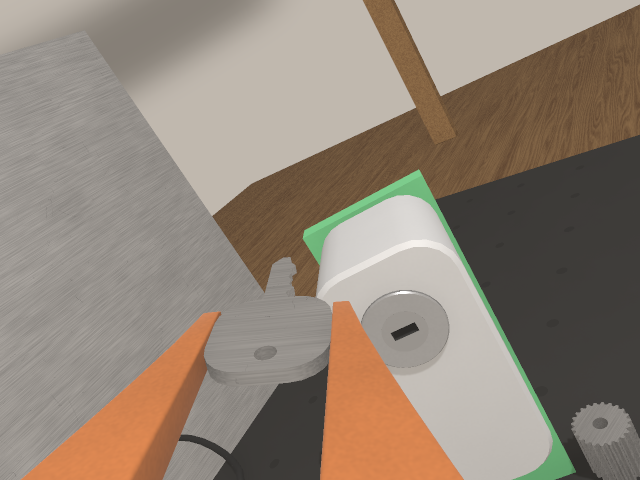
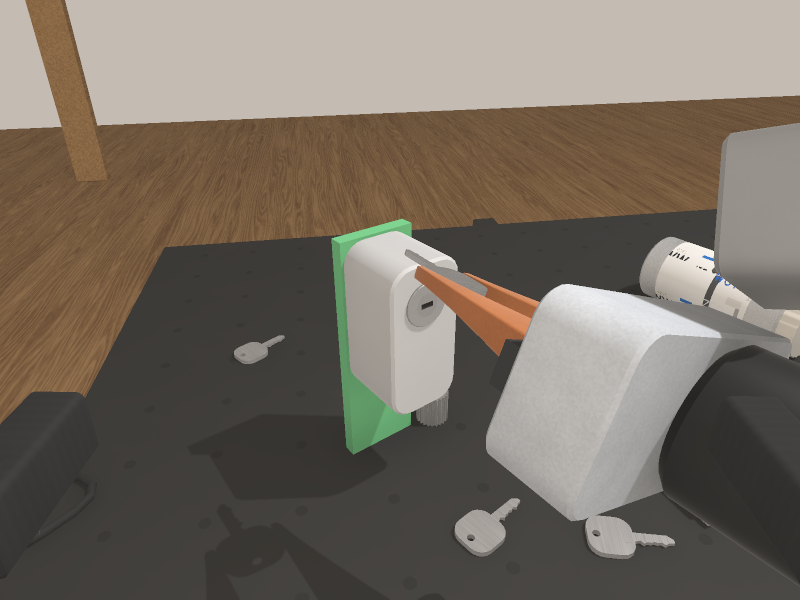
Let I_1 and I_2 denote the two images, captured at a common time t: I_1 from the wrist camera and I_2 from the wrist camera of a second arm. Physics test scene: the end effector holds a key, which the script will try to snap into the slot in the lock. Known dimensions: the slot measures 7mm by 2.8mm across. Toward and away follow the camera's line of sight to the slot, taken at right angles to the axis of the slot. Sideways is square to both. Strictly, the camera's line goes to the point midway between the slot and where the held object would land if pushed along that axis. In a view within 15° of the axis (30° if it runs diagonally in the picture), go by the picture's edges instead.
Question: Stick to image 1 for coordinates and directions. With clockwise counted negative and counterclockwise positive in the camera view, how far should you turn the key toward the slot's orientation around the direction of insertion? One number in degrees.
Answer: +23°

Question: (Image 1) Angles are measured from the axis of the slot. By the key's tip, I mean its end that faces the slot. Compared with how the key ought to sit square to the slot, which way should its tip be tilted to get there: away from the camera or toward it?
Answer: Away from the camera

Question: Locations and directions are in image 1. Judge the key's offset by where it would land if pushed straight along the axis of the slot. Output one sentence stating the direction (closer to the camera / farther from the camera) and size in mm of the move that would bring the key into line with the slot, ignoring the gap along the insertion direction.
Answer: Move it 21.8 mm farther from the camera.

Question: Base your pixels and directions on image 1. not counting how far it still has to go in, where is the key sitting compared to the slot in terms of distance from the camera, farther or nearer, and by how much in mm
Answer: nearer, 21.8 mm

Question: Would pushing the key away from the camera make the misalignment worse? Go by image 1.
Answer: No

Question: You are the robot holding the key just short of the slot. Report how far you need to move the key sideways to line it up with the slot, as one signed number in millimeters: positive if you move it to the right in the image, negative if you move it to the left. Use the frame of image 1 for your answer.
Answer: +29.6 mm

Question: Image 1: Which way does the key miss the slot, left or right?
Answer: left
